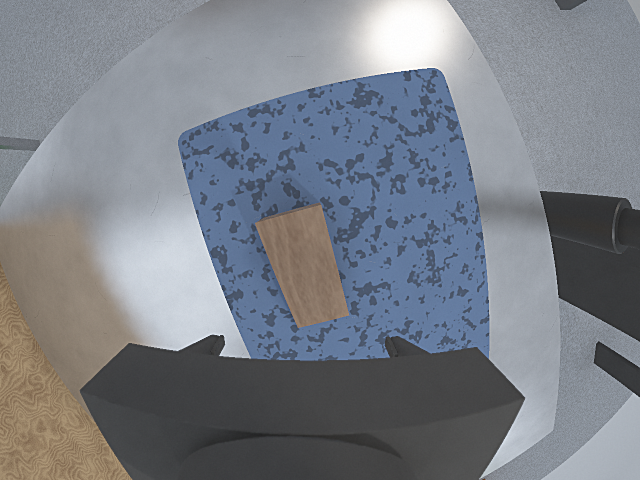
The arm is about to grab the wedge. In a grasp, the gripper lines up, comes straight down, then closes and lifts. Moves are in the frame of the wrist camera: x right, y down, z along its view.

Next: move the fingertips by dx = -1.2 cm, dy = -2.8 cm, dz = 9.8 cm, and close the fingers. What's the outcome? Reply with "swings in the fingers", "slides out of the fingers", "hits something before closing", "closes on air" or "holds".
closes on air

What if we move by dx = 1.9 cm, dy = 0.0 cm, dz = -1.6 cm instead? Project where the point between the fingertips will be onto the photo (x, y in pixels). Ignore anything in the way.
(348, 356)

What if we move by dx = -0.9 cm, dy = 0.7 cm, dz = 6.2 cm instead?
(296, 319)

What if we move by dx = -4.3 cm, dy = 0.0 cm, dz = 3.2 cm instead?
(234, 320)

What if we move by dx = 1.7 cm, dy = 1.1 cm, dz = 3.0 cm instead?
(336, 341)

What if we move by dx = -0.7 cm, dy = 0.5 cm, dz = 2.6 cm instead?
(294, 333)

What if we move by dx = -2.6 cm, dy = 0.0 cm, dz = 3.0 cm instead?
(262, 322)

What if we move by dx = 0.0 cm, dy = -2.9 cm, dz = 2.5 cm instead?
(306, 273)

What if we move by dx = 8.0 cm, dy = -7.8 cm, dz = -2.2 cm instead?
(492, 167)
